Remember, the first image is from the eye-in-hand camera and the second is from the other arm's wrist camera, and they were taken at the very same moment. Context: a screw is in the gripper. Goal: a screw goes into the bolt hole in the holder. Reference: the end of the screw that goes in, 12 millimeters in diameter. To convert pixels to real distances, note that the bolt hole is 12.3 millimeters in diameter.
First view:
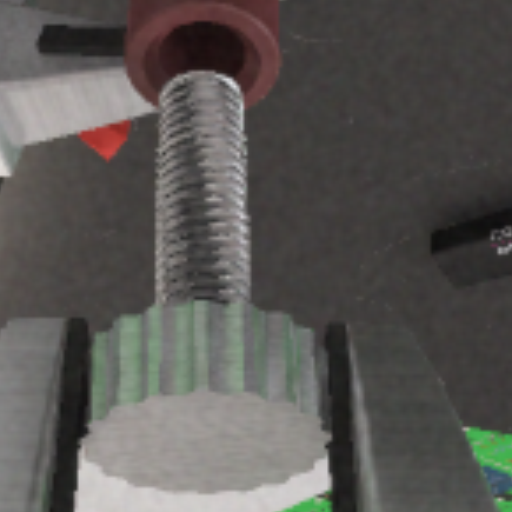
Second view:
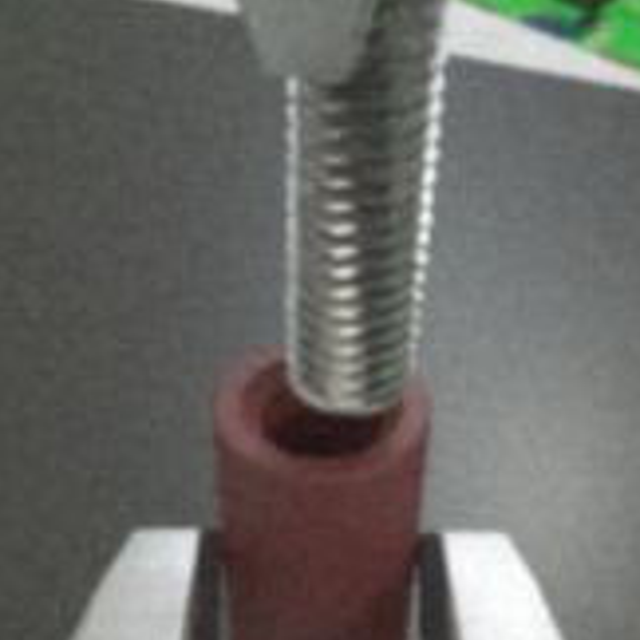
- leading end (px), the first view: (200, 98)
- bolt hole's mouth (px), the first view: (201, 66)
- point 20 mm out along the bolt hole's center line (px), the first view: (198, 178)
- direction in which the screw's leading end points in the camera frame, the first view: [0.01, -0.88, 0.48]
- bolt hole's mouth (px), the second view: (321, 403)
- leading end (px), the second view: (349, 378)
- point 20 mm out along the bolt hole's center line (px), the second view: (323, 217)
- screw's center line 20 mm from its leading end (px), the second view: (360, 179)
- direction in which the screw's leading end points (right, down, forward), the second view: [-0.02, 0.68, 0.74]
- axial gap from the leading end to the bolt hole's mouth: 3.4 mm
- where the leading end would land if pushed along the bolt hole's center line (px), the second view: (348, 406)
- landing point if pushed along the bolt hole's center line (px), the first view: (201, 80)

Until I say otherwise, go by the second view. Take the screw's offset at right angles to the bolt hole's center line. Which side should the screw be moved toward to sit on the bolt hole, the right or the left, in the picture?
left

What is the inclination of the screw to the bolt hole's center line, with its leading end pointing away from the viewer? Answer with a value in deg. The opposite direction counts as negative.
-2

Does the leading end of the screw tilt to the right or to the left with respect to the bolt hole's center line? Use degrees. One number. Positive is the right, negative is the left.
-1

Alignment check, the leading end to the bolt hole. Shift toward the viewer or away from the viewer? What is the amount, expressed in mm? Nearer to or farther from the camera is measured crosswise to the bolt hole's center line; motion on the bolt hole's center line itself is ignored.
0.5 mm away
